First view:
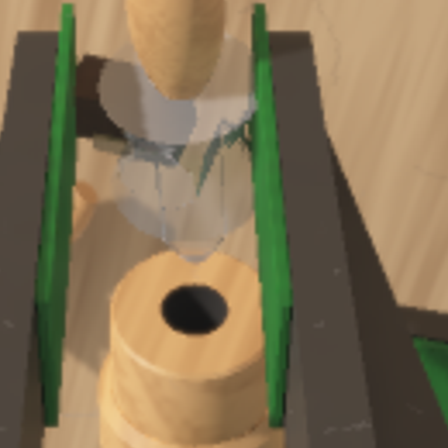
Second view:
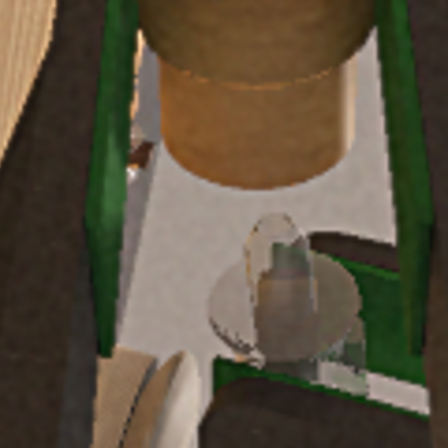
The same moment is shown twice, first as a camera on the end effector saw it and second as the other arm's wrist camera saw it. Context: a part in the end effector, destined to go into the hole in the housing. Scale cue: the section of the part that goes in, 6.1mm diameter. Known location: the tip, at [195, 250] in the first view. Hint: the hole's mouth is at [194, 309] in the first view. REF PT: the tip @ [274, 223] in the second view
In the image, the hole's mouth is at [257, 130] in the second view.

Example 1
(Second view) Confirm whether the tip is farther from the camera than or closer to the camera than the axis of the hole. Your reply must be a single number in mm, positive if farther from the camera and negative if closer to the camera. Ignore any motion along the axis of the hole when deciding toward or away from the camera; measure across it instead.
-0.5

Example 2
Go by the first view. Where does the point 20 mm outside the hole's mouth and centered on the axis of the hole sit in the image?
[197, 167]

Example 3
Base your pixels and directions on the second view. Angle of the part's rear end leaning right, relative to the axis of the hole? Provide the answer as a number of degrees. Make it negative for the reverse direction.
5

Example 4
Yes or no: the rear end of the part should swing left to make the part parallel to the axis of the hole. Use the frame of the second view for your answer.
yes

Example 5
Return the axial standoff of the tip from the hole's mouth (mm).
10.3 mm

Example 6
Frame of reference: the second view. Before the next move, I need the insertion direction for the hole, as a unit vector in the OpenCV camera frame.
[-0.02, -0.87, -0.49]

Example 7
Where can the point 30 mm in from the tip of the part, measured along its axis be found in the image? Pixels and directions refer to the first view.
[176, 21]

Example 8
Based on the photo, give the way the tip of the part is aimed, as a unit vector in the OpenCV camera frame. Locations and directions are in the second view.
[-0.11, -0.85, -0.52]

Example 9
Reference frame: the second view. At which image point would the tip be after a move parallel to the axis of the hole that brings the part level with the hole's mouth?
[273, 134]

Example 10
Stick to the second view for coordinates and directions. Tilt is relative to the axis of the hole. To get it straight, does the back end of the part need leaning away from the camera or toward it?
Toward the camera

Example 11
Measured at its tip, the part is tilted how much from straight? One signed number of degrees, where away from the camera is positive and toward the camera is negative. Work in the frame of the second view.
-2°

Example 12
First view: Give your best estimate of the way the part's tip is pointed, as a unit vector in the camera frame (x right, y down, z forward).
[0.08, 0.75, 0.66]

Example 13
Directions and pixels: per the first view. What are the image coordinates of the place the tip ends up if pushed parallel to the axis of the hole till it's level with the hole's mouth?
[194, 320]

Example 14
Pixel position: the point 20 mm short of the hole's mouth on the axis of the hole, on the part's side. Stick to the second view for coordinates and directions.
[260, 299]

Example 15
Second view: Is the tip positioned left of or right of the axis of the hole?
right

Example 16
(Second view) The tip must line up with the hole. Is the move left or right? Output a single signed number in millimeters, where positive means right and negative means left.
-1.4

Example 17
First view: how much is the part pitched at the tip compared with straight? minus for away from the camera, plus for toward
-4°

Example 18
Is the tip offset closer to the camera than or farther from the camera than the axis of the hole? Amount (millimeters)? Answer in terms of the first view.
closer, 1.5 mm

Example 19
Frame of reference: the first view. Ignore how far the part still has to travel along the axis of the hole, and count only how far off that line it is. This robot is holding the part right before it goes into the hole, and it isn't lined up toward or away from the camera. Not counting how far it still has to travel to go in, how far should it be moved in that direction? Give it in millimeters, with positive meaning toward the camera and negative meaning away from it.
-1.5 mm
